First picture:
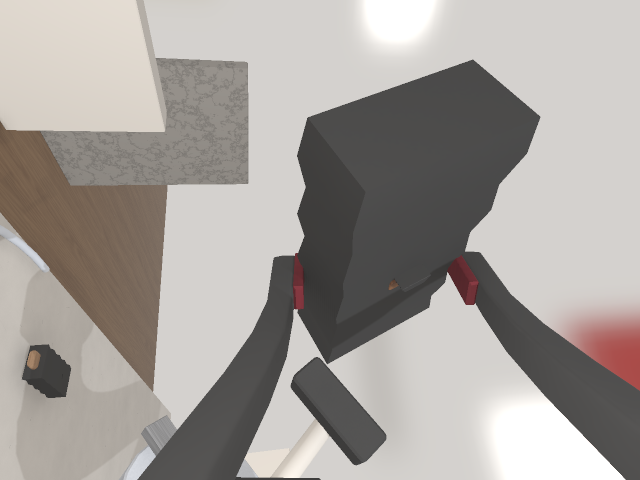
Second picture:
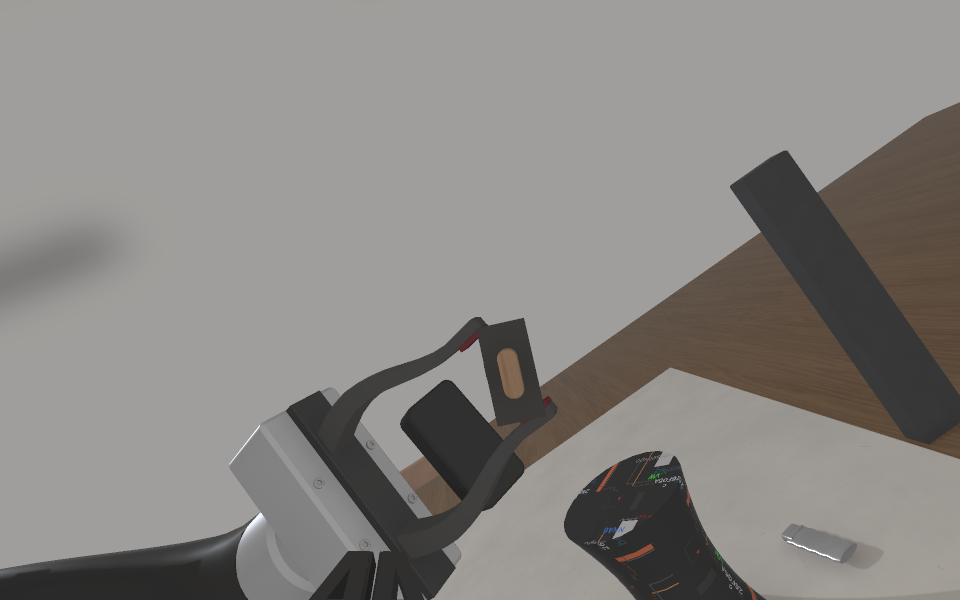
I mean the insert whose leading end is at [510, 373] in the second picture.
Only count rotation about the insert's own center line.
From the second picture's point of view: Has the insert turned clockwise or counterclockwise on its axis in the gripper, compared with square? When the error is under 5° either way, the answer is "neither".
Clockwise
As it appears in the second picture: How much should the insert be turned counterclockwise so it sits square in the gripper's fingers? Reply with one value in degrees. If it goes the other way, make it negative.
28
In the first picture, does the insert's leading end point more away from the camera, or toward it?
Away
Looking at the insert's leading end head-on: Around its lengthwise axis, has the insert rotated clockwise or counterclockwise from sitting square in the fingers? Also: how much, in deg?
28° clockwise
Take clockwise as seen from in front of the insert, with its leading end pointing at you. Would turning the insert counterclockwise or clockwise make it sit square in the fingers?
Counterclockwise
